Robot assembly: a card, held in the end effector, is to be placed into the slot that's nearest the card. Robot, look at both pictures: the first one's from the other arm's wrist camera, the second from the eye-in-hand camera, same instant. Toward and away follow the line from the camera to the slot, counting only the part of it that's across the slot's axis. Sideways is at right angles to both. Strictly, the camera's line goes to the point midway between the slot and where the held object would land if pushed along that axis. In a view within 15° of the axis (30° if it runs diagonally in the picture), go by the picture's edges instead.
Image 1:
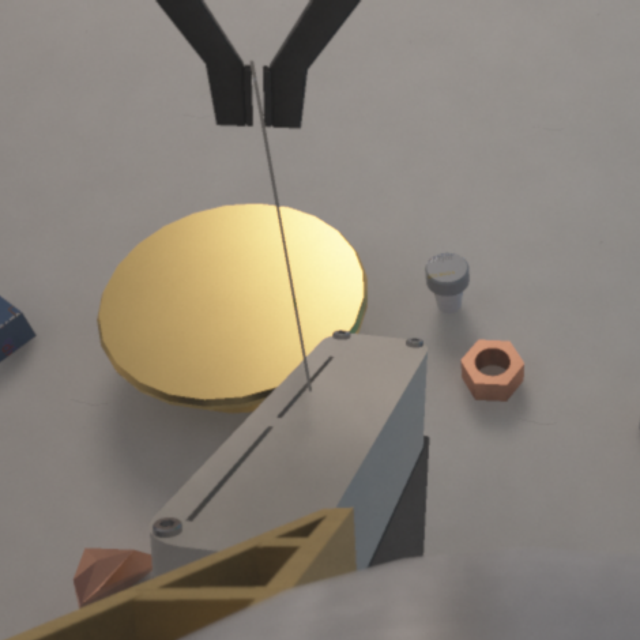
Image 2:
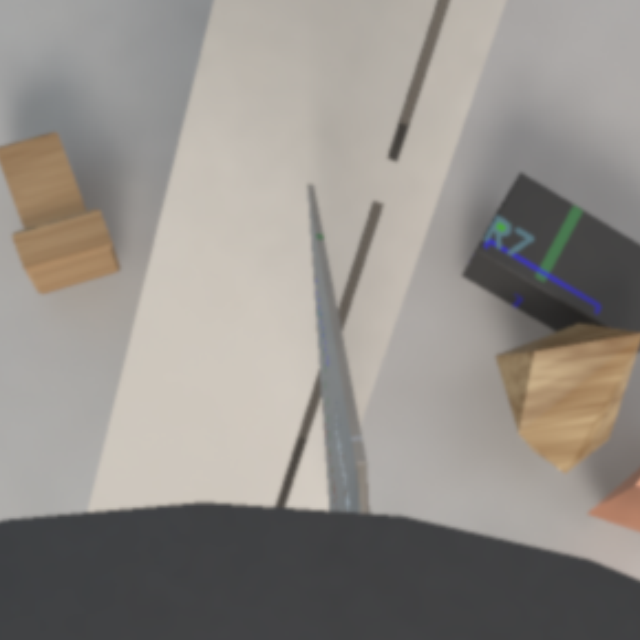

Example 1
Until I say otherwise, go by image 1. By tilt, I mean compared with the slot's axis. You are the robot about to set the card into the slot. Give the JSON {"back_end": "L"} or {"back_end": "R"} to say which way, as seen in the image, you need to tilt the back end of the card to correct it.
{"back_end": "R"}

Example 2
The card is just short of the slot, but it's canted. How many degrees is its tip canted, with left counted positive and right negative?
-9°

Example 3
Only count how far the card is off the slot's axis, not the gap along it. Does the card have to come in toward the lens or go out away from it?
out

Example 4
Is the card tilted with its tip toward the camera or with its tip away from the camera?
It's tilted 3° with its tip toward the camera.
